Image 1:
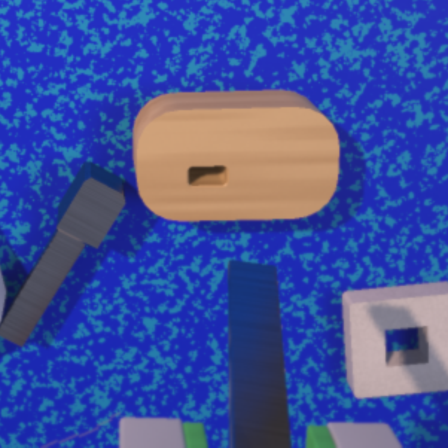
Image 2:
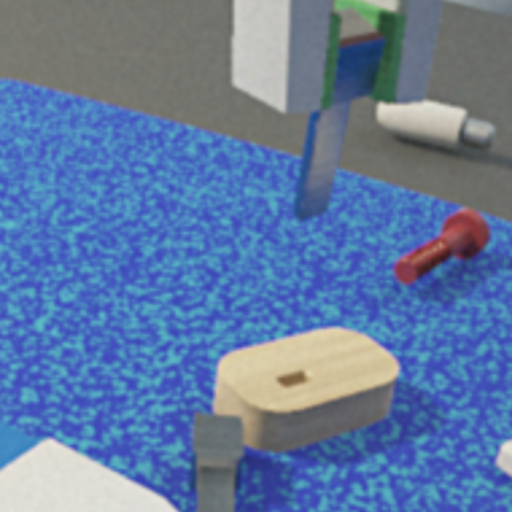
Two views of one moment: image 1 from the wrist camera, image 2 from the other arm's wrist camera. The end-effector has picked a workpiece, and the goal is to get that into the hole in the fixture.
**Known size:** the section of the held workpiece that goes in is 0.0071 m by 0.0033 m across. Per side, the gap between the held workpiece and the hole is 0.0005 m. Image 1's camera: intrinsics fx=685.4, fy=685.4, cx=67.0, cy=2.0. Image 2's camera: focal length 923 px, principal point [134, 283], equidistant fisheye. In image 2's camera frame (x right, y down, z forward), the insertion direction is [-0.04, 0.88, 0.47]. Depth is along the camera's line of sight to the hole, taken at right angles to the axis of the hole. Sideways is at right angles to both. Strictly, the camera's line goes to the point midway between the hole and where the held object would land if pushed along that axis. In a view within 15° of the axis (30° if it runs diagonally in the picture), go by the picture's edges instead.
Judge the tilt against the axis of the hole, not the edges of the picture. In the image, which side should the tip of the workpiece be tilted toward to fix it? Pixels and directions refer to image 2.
Right

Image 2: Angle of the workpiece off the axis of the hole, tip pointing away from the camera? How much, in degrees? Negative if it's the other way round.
+20

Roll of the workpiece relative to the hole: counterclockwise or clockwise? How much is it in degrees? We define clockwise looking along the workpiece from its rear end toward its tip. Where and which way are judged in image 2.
2 degrees clockwise

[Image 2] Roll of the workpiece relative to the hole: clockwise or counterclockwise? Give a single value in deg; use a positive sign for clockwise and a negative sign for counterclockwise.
+2

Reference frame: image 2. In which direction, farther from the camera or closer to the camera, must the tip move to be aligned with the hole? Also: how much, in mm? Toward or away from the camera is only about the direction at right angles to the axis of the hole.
2.3 mm closer

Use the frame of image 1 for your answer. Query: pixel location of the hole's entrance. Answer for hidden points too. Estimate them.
[207, 176]

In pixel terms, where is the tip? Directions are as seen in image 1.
[251, 269]

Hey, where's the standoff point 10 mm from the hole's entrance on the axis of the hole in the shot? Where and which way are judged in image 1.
[216, 199]

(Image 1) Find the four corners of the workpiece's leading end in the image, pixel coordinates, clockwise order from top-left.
[228, 259], [277, 265], [274, 280], [226, 273]

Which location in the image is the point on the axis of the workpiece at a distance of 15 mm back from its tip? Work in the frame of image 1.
[255, 361]

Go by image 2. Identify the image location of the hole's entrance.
[294, 378]

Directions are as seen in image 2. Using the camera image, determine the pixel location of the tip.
[309, 212]

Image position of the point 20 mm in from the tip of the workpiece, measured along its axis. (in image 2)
[325, 135]

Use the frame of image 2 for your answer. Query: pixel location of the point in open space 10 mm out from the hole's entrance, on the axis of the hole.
[300, 339]

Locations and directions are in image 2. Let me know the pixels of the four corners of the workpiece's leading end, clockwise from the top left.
[290, 211], [320, 202], [328, 212], [298, 221]

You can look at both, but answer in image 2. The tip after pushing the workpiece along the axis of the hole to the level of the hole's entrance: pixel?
[286, 371]

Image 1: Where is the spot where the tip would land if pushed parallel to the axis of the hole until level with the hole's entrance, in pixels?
[207, 163]
